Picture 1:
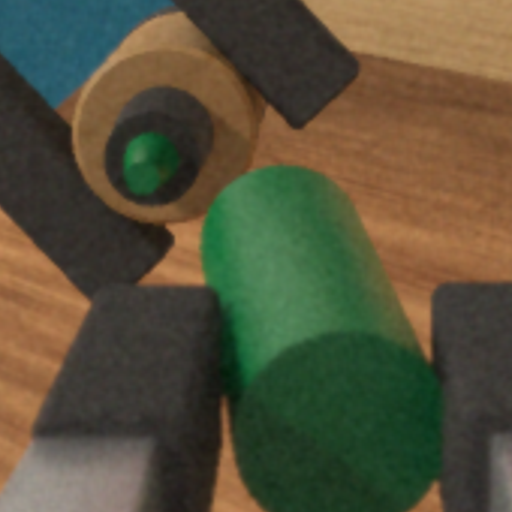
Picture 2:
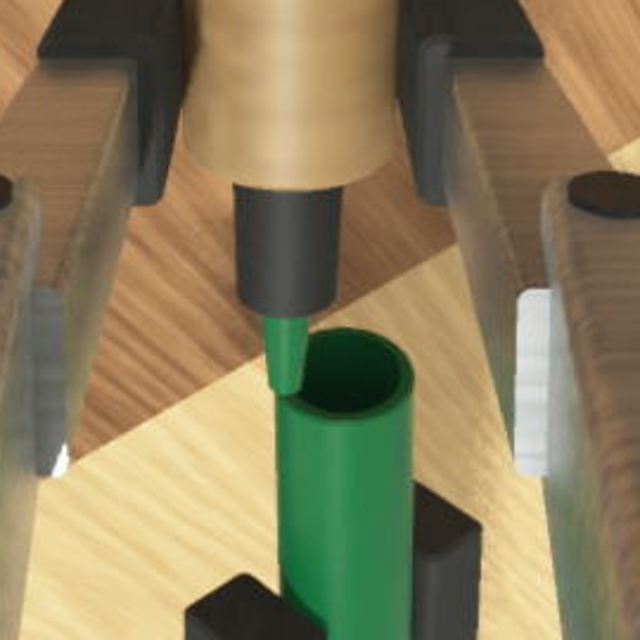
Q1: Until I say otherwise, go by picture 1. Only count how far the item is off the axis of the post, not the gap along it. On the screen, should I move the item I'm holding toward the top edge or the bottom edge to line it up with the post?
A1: top
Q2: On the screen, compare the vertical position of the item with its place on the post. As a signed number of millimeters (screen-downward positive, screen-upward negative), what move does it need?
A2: -4.3 mm
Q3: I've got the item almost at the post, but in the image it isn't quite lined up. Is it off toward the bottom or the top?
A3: bottom
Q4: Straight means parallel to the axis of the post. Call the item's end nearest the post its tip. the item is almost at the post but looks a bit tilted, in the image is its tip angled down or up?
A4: its tip is angled up.
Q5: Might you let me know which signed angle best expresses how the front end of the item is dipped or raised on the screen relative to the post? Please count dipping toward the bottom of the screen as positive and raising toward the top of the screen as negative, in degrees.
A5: -4°
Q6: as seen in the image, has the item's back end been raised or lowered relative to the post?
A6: it's been lowered.
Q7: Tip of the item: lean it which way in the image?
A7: Right
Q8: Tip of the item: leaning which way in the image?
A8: Left
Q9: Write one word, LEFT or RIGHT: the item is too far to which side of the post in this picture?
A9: RIGHT
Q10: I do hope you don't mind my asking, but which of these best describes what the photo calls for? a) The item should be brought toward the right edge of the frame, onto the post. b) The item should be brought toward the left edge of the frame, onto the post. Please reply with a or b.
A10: b
